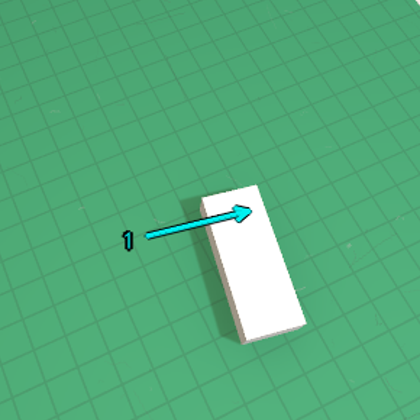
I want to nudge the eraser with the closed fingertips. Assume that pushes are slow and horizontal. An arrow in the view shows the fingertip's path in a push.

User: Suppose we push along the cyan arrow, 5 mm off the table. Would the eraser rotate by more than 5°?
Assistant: Yes
